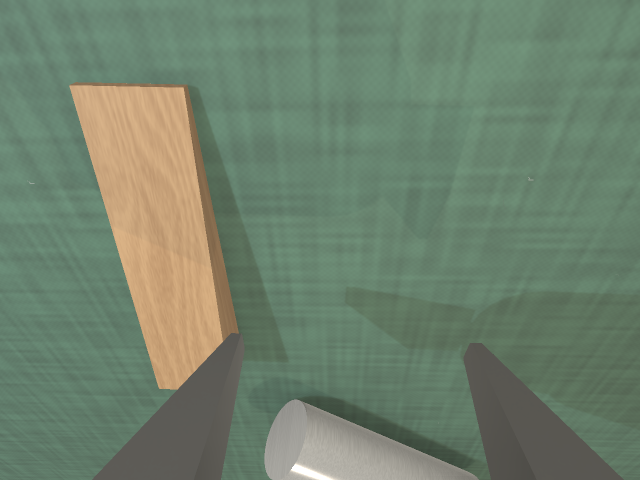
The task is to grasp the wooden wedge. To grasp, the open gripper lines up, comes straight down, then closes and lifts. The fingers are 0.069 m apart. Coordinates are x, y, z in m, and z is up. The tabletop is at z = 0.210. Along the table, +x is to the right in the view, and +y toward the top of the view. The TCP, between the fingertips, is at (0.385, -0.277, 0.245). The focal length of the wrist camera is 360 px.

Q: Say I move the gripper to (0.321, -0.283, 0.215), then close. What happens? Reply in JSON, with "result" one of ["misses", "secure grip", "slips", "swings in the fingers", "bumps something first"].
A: {"result": "secure grip"}

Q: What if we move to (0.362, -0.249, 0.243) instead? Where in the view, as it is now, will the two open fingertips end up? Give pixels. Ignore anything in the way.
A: (146, 268) and (403, 278)

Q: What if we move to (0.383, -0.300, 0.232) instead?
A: (251, 349) and (434, 357)
